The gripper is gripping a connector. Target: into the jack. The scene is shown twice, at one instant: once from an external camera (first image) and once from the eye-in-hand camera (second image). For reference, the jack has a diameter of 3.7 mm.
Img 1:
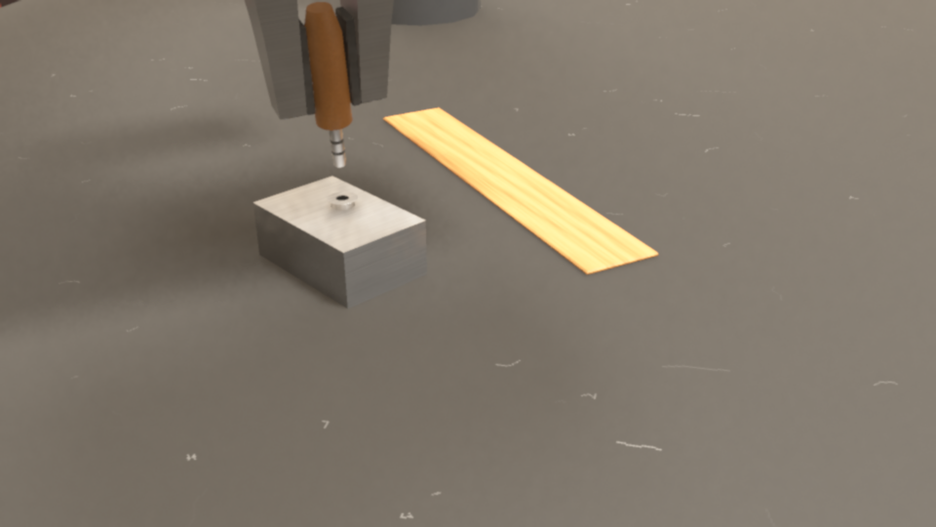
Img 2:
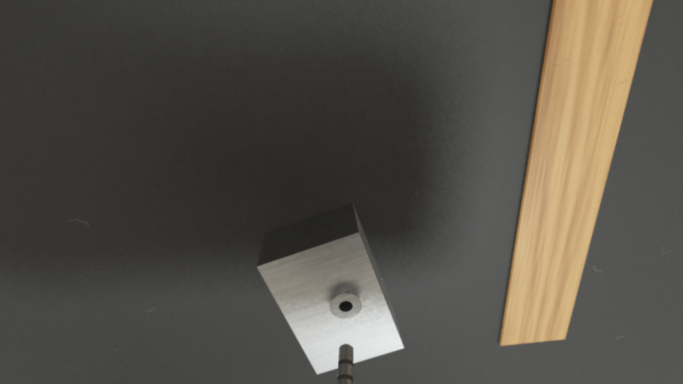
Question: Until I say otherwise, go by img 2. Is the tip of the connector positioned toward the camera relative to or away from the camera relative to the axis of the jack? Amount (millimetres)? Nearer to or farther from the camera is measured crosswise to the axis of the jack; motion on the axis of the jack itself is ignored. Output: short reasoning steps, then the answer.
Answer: Img 2: tip at (346, 346), jack at (345, 306)
Img 1: tip at (340, 165), jack at (342, 198)
Let g be the gap along the axis, d the offset away from img 2's camera, and s the offset to the right in img 2
s ≈ -0.9 mm
In img 2 it looks 9.2 mm out along the axis: 0.67 g + 0.74 d = 9.2
In img 1 it looks 8.9 mm out along the axis: 0.91 g - 0.38 d + 0.14 s = 8.9
Solving: g = 11.0 mm, d = 2.5 mm
Final answer: away, 2.5 mm
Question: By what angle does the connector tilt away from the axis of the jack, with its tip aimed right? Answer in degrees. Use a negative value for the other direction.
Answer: 7
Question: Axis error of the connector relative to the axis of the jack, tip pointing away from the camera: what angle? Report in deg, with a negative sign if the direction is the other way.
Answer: -10
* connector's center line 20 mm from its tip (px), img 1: (331, 100)
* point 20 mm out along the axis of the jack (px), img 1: (337, 130)
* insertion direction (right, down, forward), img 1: [0.01, 0.88, 0.47]
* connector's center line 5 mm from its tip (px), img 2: (345, 366)
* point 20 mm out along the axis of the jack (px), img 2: (352, 371)
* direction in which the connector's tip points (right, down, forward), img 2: [0.04, -0.57, 0.82]
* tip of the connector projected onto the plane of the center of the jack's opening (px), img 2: (343, 313)
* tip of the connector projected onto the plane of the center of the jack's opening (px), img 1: (342, 202)
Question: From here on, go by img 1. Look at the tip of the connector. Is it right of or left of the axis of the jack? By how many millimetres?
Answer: 0.0 mm
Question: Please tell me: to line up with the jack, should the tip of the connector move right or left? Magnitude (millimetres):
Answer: 0.0 mm
